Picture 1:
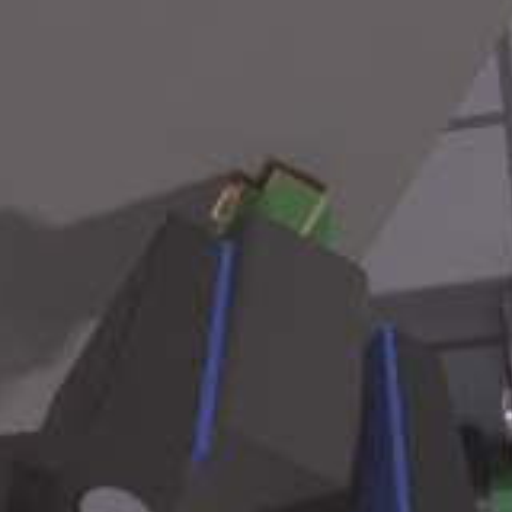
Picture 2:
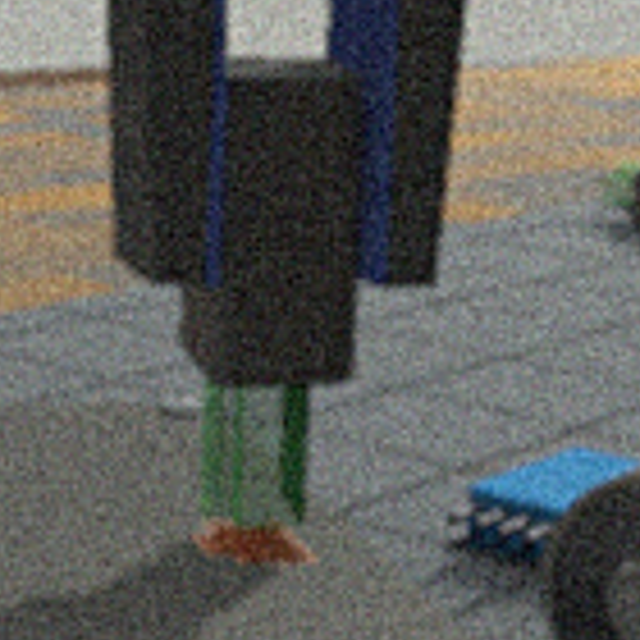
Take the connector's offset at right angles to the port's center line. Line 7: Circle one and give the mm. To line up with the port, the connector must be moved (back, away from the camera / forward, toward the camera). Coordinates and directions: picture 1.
Back, away from the camera, 0.9 mm
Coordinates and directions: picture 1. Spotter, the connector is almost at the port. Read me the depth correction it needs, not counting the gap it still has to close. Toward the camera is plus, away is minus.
-0.9 mm
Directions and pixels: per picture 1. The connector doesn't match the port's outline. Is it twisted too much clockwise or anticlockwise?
clockwise
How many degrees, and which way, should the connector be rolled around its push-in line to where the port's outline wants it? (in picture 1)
4° counterclockwise.
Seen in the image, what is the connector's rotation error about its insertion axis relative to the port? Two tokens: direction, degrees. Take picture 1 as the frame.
clockwise 4
